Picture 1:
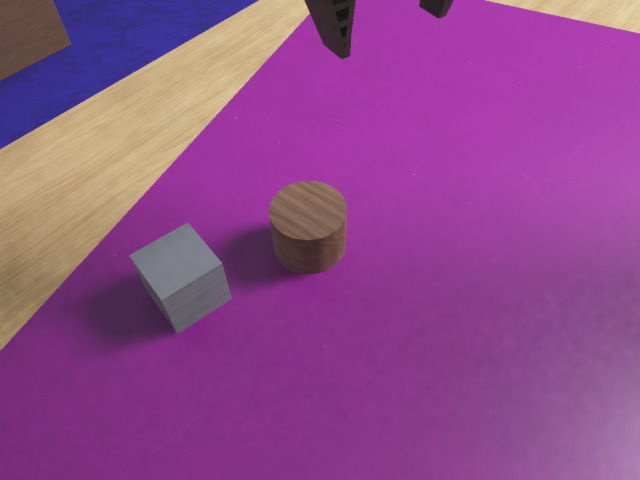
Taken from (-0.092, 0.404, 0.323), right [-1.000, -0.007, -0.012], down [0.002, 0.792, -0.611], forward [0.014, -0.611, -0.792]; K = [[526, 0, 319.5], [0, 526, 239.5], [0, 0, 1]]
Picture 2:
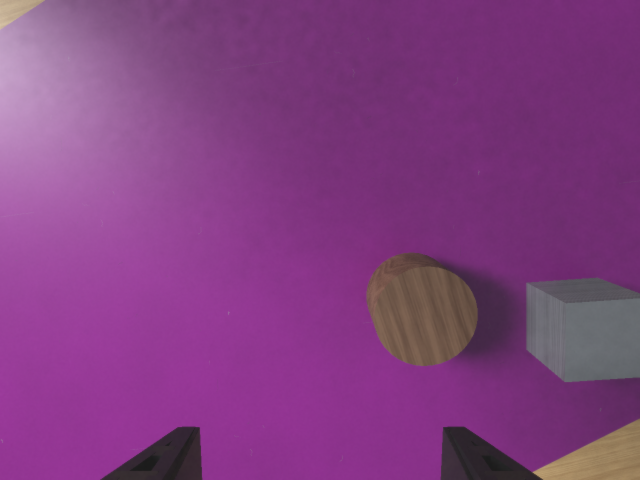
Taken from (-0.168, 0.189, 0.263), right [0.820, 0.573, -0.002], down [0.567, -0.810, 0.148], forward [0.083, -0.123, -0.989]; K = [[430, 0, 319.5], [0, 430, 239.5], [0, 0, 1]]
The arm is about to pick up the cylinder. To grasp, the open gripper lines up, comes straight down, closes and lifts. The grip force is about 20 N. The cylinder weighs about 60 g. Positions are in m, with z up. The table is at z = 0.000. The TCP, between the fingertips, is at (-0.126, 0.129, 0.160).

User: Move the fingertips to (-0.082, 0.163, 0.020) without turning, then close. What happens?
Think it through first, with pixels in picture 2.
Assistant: Open fingertips: (361, 297) and (470, 297)
Their height above the table: 0.020 m
Way in: clear.
The fingers overlap it by 0.022 m from their tips.
Width at the pads: 0.054 m
Once gripped, the pads press on it head-on.
Weight: about 60 g
Center of mass: (417, 305), 0.005 m horizontally from the middle of where it's gripped
The pads can hold that.
Answer: It's held firmly, and lifts cleanly.

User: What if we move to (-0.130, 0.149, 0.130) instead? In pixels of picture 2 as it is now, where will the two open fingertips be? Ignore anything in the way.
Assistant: (247, 343) and (441, 343)

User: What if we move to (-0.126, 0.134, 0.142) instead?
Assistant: (225, 407) and (435, 407)

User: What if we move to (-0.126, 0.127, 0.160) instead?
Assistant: (198, 461) and (437, 461)

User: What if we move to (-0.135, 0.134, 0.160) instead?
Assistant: (181, 422) and (424, 422)

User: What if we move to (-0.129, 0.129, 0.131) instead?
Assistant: (216, 394) and (408, 394)

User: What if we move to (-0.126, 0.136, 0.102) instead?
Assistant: (250, 348) and (410, 348)

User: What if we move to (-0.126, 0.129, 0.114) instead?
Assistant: (235, 375) and (406, 375)
